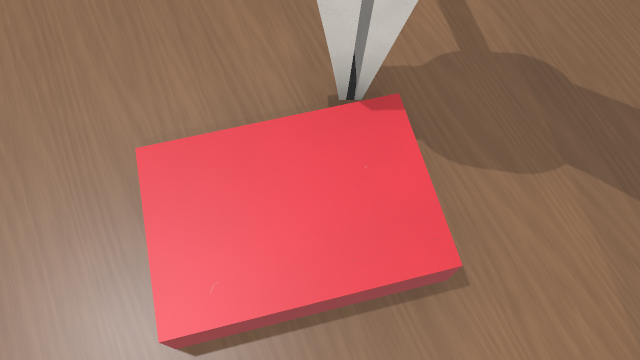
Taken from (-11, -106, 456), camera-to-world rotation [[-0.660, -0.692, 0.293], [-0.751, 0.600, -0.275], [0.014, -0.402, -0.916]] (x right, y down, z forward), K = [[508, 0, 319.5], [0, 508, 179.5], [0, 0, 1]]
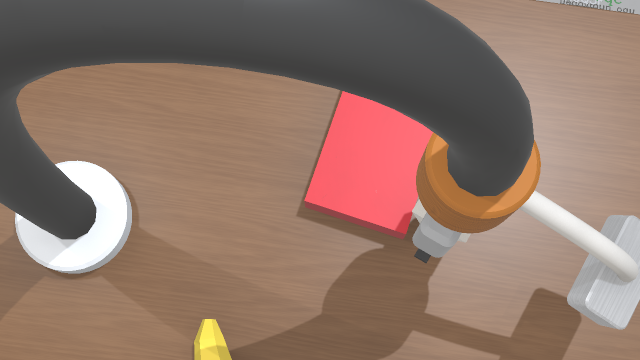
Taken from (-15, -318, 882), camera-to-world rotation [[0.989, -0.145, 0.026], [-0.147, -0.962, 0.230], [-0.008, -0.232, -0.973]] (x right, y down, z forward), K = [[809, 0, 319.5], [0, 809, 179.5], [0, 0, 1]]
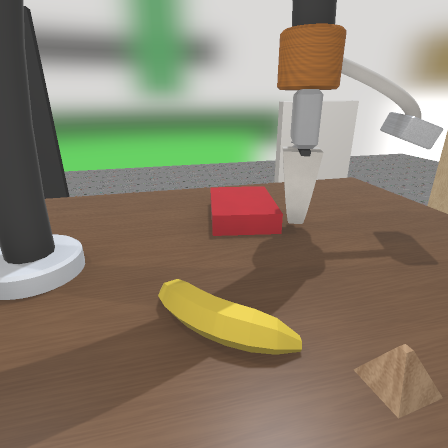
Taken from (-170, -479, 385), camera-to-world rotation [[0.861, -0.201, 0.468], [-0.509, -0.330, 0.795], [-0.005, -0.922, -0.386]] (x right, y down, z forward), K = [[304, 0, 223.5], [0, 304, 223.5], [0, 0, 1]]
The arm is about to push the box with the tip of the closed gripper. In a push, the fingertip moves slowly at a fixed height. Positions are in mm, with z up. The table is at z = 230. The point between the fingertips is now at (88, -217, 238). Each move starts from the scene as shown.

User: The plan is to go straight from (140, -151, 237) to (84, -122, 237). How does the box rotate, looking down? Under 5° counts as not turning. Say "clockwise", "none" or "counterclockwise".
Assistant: counterclockwise

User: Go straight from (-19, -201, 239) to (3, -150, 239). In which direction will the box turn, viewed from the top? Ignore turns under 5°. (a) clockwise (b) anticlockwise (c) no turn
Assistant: a

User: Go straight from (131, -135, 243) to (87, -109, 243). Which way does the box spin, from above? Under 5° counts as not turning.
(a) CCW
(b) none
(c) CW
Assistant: a

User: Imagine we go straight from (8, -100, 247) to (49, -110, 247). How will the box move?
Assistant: It slides, and turns clockwise by about 20° (seen from above).

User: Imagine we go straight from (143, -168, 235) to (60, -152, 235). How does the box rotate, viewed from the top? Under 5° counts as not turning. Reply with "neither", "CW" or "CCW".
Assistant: neither

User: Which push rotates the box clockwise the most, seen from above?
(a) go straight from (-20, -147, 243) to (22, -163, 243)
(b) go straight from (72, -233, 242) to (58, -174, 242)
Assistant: (b)

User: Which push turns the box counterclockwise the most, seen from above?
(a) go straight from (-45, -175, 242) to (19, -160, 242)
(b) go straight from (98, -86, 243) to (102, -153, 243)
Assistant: (a)
